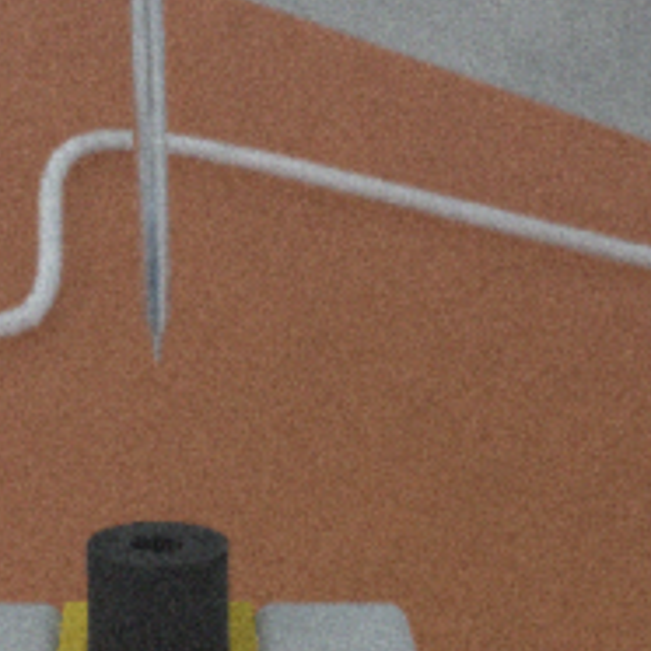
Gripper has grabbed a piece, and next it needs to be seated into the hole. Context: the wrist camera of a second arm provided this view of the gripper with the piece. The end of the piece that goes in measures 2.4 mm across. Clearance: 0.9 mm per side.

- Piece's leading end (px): x=157, y=360
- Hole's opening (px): x=157, y=542
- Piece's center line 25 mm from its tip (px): x=145, y=14
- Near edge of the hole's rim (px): x=157, y=550
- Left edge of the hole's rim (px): x=131, y=542
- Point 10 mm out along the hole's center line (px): x=157, y=421
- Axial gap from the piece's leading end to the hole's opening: 1.6 cm
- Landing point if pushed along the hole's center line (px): x=157, y=567
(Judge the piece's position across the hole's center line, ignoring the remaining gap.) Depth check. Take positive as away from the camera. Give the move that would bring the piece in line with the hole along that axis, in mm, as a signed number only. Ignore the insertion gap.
+6
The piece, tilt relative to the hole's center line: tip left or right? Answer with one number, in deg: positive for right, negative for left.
1.8
